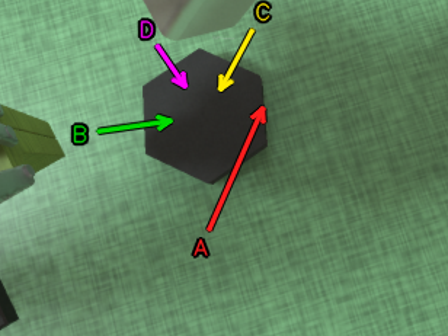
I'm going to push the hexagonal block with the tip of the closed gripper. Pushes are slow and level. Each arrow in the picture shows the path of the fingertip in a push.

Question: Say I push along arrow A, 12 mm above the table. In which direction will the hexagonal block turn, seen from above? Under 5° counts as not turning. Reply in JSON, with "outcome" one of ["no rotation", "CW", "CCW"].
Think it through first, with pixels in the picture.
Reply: The push goes from [209, 229] to [262, 108].
In the picture, it goes mostly up.
The center of mass is at [206, 116].
The push's line passes right of the center of mass.
Pushing up, right of the center of mass, turns it counterclockwise.
Answer: {"outcome": "CCW"}
